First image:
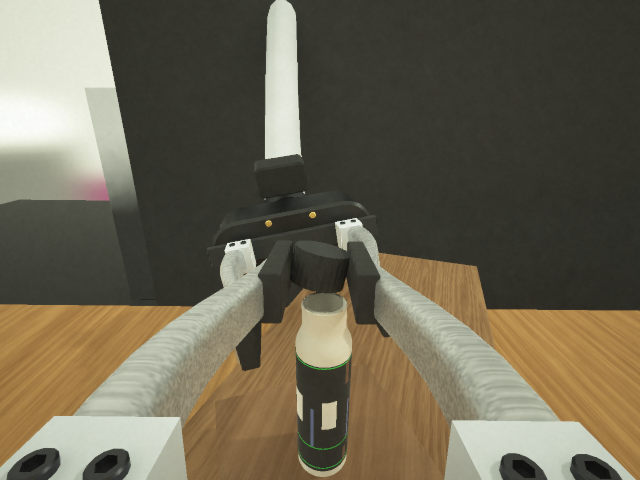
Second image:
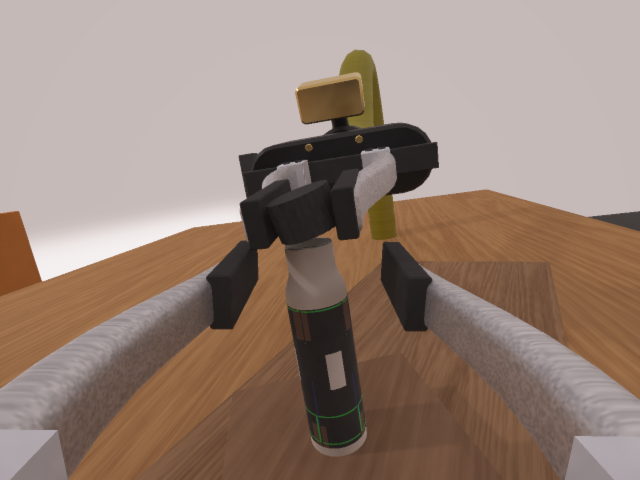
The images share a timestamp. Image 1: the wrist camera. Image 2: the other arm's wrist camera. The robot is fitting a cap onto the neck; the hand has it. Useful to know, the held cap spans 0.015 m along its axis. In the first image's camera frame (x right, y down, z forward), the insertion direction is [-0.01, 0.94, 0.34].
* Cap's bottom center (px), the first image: (315, 281)
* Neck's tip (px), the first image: (324, 302)
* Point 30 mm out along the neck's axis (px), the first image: (325, 234)
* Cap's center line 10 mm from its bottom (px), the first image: (320, 259)
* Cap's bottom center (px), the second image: (311, 230)
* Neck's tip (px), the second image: (308, 242)
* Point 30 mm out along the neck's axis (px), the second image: (295, 166)
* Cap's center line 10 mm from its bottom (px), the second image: (301, 205)
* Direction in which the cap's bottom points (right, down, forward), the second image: [0.37, 0.89, 0.28]
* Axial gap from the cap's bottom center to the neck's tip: 6.2 mm
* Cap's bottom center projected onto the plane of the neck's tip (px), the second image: (314, 246)
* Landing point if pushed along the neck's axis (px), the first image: (315, 294)
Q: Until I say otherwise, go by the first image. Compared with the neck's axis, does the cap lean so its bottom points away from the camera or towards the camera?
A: Towards
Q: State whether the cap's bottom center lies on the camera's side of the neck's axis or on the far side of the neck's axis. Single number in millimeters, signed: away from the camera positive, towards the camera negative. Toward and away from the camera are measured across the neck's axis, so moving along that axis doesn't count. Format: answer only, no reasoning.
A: 6.9
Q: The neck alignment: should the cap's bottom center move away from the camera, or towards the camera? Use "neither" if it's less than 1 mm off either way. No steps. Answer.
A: Towards
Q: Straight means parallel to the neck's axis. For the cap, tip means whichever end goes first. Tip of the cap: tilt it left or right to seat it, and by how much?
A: Right by 12°
